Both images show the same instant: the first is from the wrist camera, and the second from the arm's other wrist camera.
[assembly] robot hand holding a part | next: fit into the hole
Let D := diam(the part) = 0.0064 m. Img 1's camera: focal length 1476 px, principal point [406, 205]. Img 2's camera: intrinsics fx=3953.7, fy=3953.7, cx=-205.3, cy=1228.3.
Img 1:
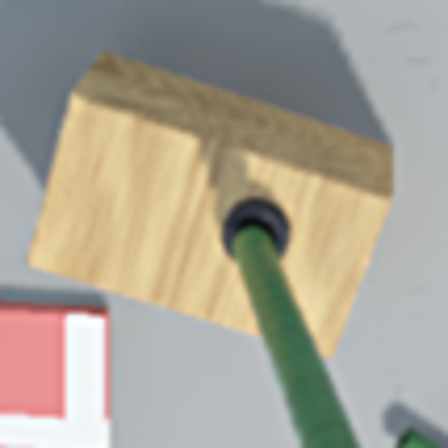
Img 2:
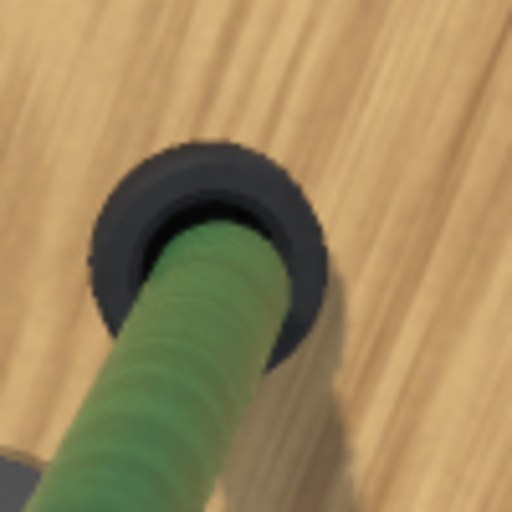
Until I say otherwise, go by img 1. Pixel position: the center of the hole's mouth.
[254, 238]

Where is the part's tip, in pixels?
[252, 248]

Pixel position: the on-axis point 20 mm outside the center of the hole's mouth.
[241, 294]

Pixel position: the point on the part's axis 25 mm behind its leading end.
[275, 307]

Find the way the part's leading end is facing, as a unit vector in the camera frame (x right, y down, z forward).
[-0.22, -0.29, 0.93]

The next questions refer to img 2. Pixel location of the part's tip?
[219, 292]

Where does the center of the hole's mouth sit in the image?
[211, 274]

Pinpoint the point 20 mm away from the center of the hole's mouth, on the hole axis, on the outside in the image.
[257, 369]

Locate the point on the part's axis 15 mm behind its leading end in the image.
[173, 390]

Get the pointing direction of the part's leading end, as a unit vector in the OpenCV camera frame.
[0.22, -0.48, 0.85]

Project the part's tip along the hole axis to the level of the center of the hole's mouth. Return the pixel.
[211, 275]

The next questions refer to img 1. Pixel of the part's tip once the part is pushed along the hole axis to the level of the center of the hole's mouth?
[254, 238]

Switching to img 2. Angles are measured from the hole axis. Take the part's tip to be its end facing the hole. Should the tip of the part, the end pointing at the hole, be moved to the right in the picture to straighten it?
No

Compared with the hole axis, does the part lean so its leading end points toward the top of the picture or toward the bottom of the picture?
Up

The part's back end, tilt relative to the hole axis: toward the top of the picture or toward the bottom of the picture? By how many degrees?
5° down
